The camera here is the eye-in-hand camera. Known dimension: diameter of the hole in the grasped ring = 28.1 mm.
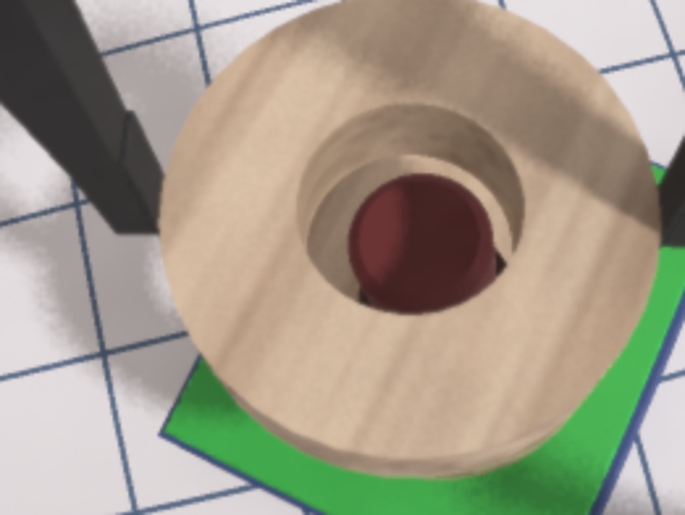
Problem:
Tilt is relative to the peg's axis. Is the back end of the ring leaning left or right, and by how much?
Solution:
Right, 7°
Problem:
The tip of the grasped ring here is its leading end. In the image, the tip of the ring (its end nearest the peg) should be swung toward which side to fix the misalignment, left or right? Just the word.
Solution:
right
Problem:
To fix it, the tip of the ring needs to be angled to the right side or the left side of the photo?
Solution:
It needs to be angled to the right side.
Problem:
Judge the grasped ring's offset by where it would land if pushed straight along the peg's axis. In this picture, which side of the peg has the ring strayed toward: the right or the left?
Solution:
It has strayed toward the left.
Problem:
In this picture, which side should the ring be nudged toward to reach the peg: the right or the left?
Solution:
It should be nudged toward the right.
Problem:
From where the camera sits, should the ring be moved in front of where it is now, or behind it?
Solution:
behind
